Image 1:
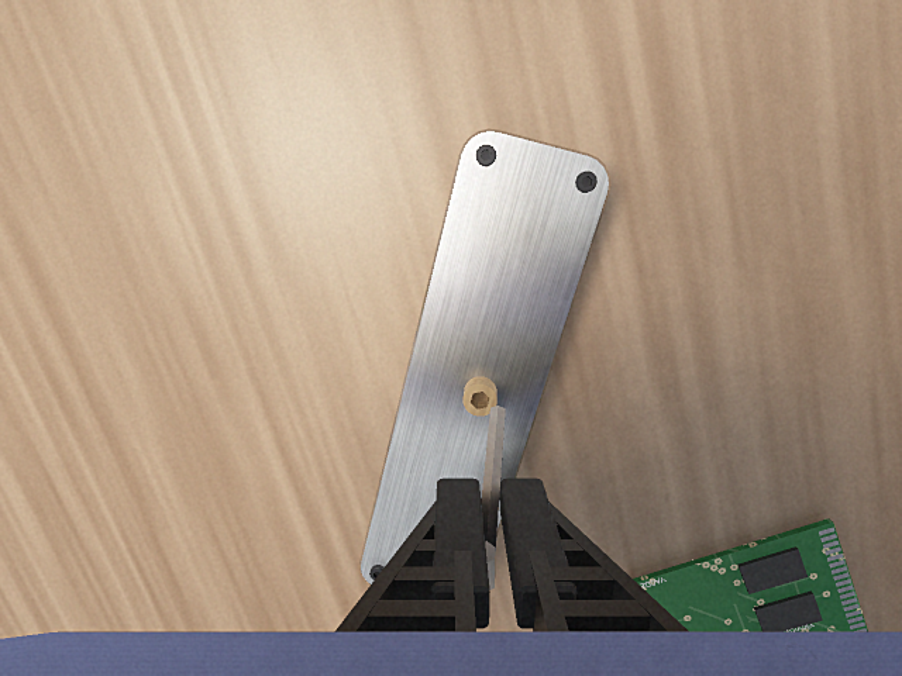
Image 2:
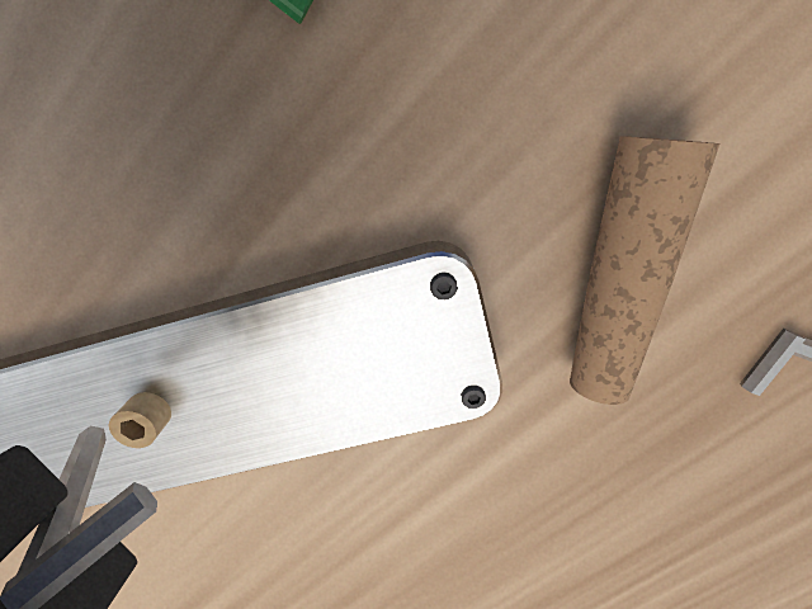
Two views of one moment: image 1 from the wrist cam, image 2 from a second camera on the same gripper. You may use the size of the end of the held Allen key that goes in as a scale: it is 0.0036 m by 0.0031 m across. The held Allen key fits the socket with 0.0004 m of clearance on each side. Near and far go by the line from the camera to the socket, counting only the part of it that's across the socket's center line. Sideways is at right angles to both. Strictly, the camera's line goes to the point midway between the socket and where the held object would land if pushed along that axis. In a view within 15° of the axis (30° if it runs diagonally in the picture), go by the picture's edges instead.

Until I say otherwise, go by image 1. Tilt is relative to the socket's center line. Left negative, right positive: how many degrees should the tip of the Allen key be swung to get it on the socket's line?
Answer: -4°

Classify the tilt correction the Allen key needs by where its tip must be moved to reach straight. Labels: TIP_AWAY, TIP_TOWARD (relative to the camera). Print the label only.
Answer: TIP_AWAY

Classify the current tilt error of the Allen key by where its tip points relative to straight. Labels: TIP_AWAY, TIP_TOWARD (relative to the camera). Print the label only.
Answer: TIP_TOWARD

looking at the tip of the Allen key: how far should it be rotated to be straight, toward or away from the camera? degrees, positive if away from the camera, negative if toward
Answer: +29°

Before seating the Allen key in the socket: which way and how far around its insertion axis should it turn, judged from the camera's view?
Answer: clockwise 14°

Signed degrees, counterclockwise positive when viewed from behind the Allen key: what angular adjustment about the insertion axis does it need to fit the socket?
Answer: -14

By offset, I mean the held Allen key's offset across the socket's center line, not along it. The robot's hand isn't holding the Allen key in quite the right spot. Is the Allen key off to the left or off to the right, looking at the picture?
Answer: It's off to the right.

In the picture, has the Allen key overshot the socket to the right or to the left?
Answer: It has overshot to the right.

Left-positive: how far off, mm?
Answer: -4 mm
